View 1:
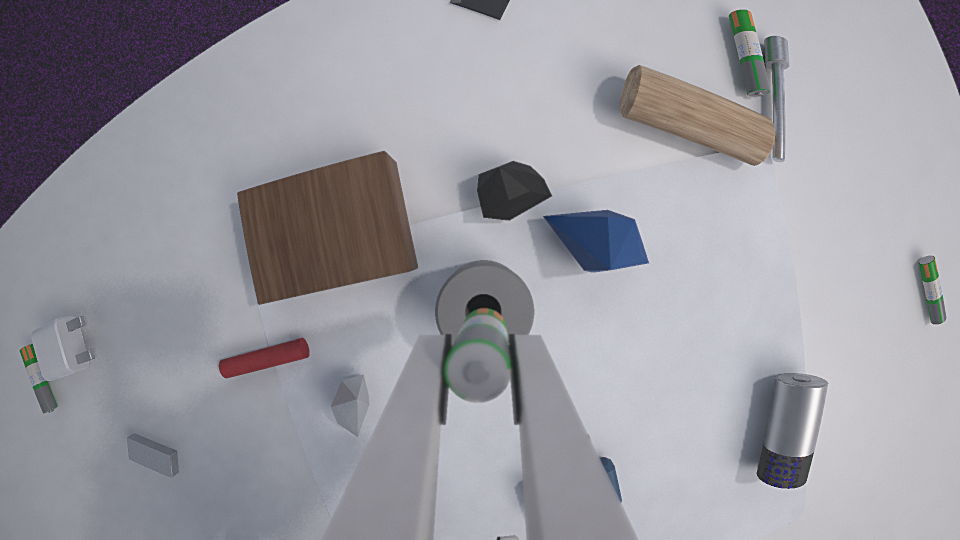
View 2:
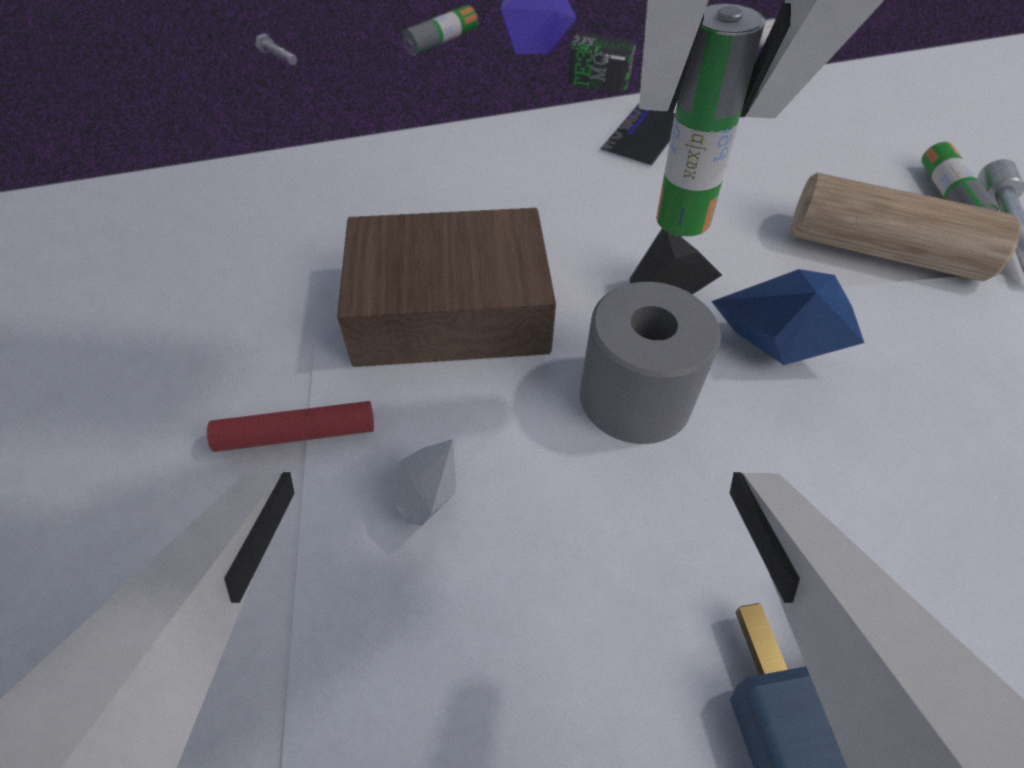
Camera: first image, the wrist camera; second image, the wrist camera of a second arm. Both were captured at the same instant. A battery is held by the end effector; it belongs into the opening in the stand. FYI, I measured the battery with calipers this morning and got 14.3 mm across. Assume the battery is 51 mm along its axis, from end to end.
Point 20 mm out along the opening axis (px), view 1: (483, 319)
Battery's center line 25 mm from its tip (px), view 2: (703, 132)
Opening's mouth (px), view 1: (483, 312)
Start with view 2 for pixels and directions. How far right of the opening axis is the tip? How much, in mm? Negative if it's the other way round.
+0.1
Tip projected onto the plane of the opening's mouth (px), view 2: (654, 323)
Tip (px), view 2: (683, 220)
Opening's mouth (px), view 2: (654, 322)
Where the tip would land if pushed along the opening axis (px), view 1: (483, 312)
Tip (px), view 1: (484, 330)
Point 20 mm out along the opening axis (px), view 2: (667, 275)
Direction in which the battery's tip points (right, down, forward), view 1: [0.04, -0.05, 1.00]
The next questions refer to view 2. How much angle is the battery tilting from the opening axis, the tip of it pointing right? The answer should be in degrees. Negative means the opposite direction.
+2
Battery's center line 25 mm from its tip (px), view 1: (481, 347)
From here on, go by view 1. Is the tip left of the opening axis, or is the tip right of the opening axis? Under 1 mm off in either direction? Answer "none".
none
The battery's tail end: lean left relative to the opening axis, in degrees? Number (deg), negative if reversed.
+2
